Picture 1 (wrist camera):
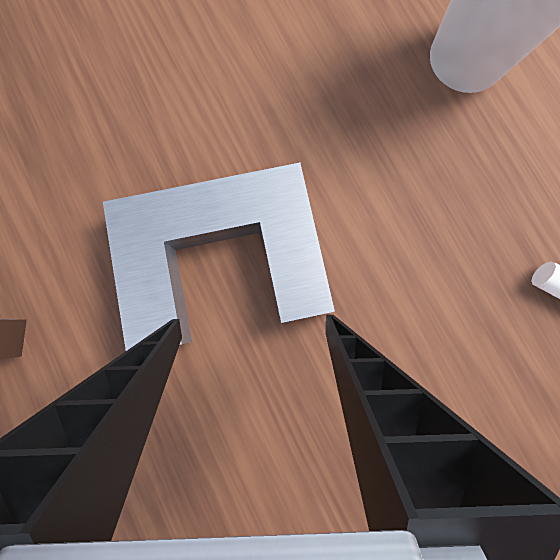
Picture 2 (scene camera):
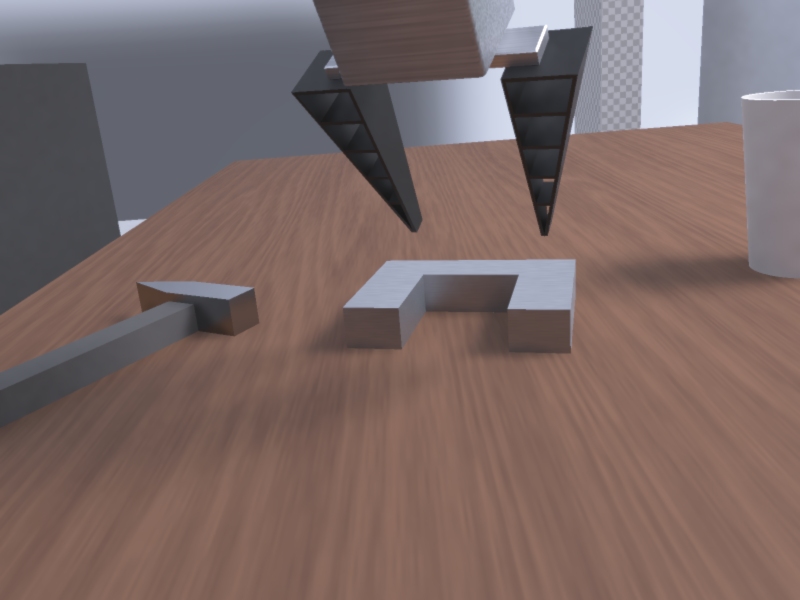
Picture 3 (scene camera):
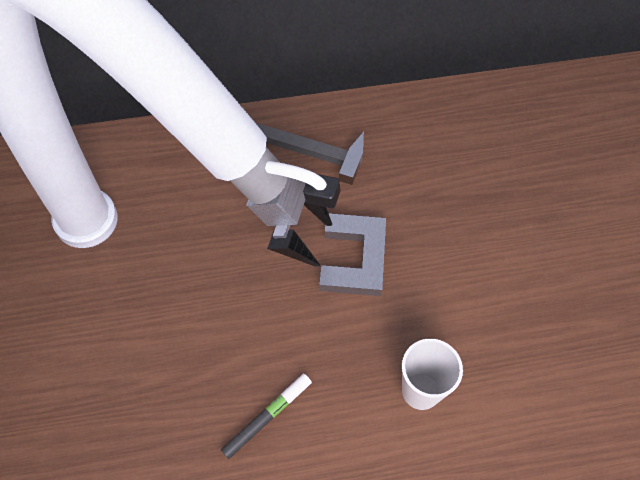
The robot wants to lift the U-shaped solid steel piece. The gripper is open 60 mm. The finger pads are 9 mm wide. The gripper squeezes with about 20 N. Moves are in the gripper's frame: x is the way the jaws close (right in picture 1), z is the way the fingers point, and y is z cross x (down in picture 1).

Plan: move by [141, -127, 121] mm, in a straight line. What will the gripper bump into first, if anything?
The cup
